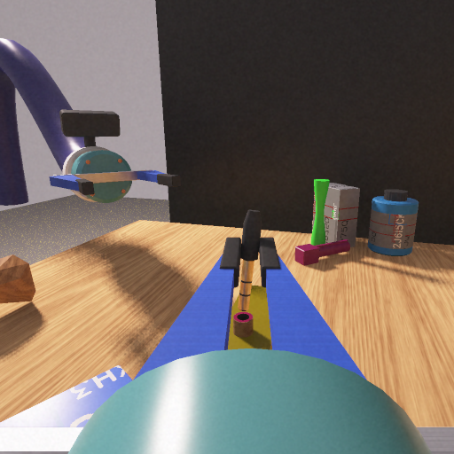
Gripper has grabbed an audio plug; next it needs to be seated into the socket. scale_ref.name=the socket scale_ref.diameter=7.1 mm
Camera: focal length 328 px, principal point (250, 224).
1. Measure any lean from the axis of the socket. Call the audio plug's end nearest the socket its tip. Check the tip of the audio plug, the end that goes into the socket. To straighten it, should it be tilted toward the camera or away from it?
Away from it
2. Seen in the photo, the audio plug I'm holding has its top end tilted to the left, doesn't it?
No
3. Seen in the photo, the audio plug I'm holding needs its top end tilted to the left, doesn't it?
Yes
